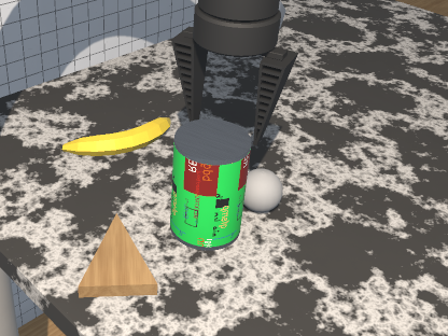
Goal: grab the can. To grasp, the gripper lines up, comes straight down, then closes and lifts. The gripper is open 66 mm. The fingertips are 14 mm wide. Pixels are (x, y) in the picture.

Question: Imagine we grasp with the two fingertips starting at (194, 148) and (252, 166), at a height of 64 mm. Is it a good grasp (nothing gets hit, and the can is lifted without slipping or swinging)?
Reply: No
